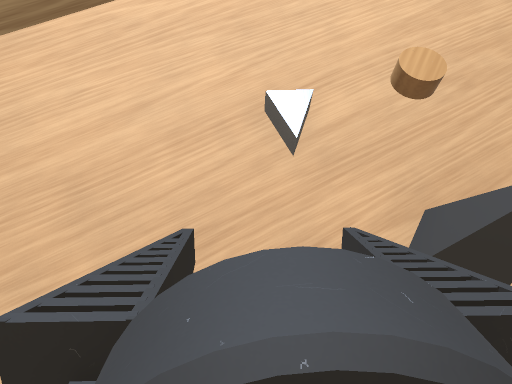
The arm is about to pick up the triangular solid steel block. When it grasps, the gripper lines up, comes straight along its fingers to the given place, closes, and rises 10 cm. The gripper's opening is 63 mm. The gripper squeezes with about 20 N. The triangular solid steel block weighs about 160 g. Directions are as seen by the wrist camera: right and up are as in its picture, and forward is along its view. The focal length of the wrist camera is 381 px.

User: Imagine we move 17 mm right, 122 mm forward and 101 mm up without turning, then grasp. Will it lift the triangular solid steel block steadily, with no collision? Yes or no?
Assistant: No

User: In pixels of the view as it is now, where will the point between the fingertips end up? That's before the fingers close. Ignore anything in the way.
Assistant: (285, 86)

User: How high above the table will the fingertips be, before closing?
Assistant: 32 mm
